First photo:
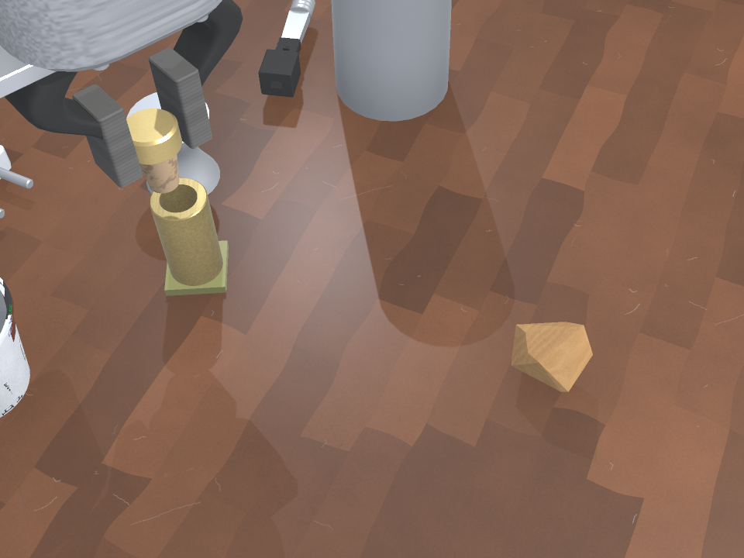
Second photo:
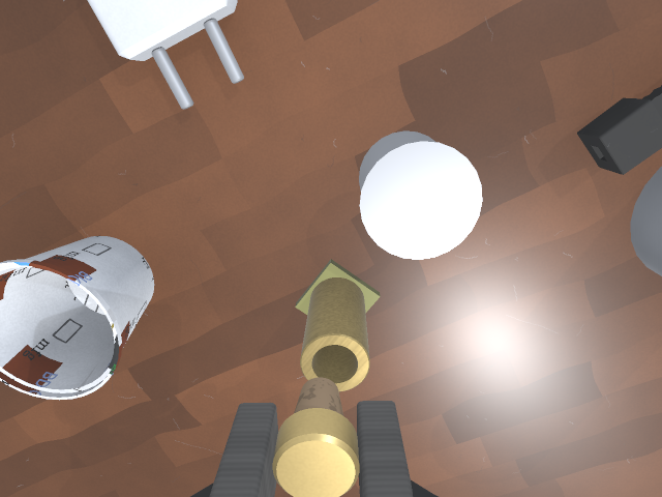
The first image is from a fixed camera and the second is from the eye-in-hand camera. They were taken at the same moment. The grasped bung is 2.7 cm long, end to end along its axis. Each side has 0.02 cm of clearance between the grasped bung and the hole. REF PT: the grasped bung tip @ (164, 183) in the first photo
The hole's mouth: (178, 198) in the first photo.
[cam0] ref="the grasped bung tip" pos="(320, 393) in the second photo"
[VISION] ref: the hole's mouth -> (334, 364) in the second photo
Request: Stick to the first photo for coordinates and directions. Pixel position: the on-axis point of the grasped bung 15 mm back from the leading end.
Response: (155, 151)
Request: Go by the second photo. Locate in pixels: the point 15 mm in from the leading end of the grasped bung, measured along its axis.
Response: (317, 432)
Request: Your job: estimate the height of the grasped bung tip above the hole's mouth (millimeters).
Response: 11.9
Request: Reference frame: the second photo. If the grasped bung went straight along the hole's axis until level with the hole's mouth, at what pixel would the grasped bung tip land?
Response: (322, 367)
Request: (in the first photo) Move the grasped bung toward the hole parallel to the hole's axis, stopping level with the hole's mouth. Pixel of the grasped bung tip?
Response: (170, 205)
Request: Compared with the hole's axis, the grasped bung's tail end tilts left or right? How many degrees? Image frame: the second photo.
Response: 1° right
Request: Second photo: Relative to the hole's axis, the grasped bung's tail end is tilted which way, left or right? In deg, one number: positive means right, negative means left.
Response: 1
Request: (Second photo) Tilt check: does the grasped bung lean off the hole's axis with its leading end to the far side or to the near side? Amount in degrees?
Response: 3° to the far side
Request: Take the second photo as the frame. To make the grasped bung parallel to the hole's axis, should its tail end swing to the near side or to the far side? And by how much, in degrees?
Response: 3° to the far side
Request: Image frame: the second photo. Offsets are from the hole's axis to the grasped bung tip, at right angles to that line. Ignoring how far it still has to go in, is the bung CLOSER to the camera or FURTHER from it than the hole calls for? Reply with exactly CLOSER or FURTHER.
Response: FURTHER
